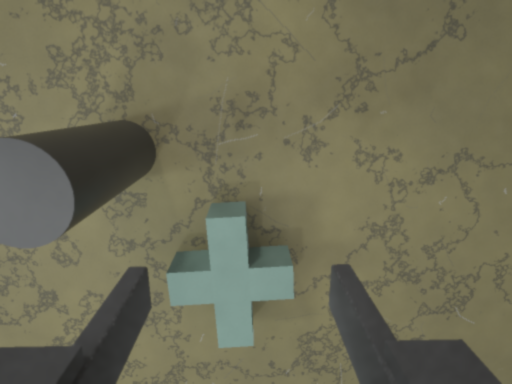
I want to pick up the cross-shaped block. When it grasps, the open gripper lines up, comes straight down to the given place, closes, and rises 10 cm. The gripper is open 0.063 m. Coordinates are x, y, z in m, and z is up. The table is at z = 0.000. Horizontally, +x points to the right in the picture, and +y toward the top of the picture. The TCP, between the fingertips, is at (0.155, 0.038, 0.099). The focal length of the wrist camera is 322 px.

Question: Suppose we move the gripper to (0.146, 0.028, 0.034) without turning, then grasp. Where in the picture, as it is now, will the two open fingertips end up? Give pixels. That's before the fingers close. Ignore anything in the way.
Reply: (170, 237) and (284, 236)

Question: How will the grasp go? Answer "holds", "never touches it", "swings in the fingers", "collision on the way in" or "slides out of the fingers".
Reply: never touches it

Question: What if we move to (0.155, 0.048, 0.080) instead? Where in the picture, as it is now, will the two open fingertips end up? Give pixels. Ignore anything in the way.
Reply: (162, 236) and (319, 234)

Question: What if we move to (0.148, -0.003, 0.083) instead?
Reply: (153, 351) and (298, 349)

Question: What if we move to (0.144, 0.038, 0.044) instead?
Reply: (161, 228) and (283, 227)

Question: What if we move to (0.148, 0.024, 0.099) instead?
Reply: (136, 319) and (309, 317)

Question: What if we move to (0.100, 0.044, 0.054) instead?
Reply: (61, 224) and (194, 223)

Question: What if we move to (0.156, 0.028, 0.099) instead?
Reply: (155, 310) and (329, 308)
